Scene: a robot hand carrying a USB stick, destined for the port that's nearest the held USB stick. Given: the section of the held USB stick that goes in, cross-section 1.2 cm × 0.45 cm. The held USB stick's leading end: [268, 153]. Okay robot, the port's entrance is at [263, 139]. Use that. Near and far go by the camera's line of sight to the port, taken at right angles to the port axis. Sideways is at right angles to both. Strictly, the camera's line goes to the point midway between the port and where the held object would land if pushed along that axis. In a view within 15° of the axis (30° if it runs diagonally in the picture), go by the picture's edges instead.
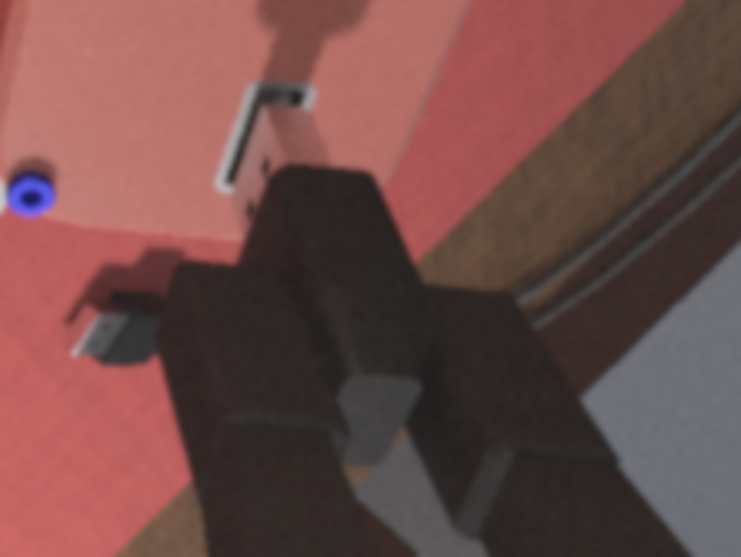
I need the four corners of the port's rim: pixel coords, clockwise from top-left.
[256, 86], [307, 91], [270, 189], [222, 184]

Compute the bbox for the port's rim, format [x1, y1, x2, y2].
[222, 86, 307, 189]

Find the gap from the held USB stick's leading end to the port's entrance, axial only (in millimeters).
2

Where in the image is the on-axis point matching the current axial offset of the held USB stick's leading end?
[268, 153]

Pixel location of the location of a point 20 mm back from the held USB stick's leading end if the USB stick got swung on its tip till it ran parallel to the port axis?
[319, 296]

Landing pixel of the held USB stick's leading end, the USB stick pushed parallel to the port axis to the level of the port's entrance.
[263, 139]

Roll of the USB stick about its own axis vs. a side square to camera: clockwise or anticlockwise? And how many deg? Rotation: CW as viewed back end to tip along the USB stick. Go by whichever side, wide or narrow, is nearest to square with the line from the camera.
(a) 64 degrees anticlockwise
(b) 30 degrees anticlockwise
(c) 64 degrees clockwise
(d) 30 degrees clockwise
d

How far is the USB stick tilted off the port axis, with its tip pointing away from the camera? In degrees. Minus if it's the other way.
0
